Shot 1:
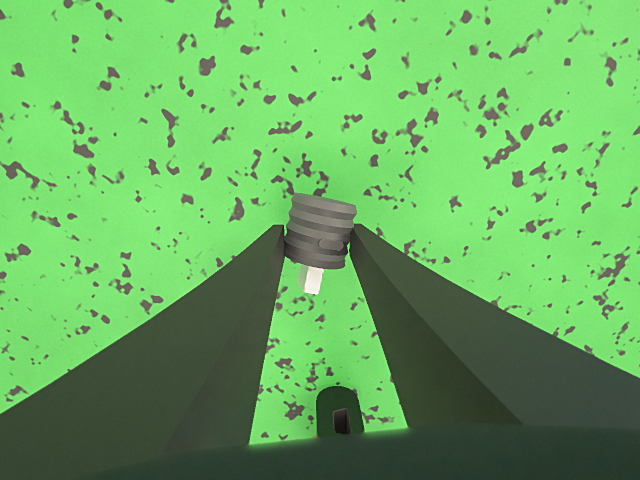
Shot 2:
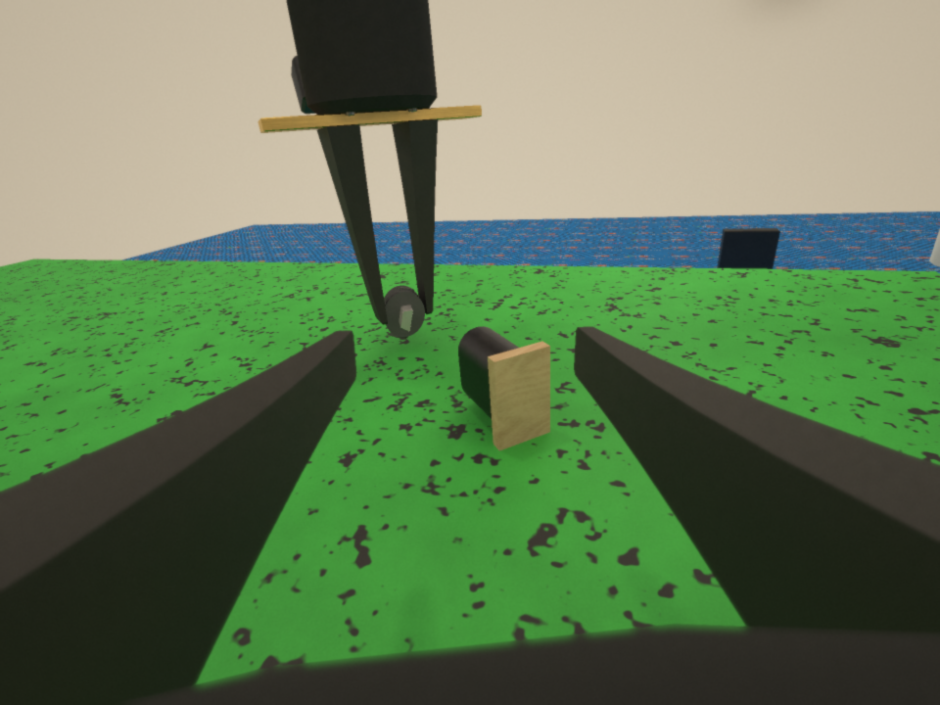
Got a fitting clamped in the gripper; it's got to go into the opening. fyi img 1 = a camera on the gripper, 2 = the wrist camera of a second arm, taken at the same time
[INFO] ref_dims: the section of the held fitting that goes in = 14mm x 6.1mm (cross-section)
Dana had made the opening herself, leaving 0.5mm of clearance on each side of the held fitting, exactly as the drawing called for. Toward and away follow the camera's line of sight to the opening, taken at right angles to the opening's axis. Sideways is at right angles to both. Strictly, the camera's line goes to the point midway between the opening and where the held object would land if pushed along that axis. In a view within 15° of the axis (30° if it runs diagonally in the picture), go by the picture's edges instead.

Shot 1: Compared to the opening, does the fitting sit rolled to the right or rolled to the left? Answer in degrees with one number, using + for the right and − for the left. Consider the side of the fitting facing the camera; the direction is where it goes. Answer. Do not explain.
17
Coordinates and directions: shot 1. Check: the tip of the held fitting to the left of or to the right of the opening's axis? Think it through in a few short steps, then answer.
Tip at (306, 287), opening at (341, 421)
Gap along the axis ≈ 69.9 mm
Pushed straight in, it lands at (309, 422)
Its miss has a component of 31.8 px to the left
Scale that way ≈ 2.09 px/mm
Offset = 31.8 / 2.09 = 15.2 mm
So: Left
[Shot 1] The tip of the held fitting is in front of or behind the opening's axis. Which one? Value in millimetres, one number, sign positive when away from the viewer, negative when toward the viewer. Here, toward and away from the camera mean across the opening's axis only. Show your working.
Shot 1: tip at (306, 287), opening at (341, 421)
Shot 2: tip at (406, 320), opening at (480, 355)
Let g be the gap along the axis, d the offset away from shot 1's camera, and s the offset to the right in shot 1
s ≈ -15.2 mm
In shot 1 it looks 47.3 mm out along the axis: 0.7 g + 0.72 d + 0.05 s = 47.3
In shot 2 it looks 48.9 mm out along the axis: 0.58 g - 0.63 d - 0.51 s = 48.9
Solving: g = 69.8 mm, d = -1.1 mm
So: -1.1
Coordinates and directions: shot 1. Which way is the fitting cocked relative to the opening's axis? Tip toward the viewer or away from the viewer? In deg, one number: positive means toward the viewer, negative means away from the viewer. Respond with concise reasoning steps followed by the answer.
If it were straight, the fitting would be seen about 66° from end-on
It's seen about 70° from end-on
Its back end leans 70 - 66 = 4° away from the viewer, so its tip points toward the viewer
So: 4
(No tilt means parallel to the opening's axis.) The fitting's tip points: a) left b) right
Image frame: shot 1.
a
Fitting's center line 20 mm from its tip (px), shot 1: (316, 241)
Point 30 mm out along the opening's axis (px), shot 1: (342, 367)
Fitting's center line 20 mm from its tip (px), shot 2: (403, 312)
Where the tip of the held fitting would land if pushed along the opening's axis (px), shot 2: (452, 362)
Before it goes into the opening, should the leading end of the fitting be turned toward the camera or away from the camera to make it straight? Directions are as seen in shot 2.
away
